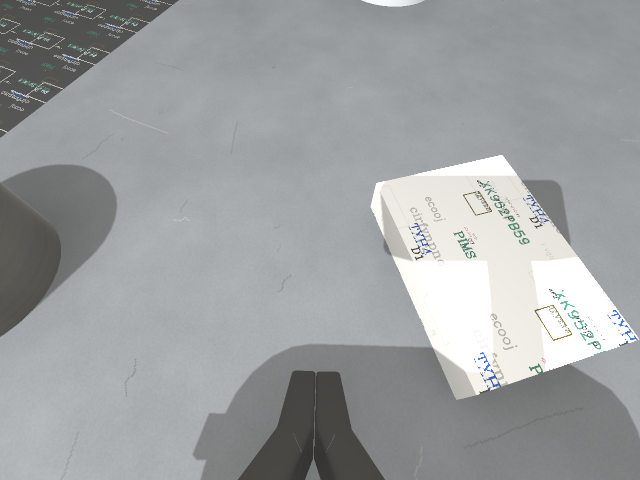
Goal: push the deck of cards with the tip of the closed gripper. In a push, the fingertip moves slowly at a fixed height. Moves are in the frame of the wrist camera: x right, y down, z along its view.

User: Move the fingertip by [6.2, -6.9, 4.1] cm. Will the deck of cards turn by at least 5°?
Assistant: Yes

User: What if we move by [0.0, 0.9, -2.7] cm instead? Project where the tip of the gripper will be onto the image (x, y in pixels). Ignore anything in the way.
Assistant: [315, 468]
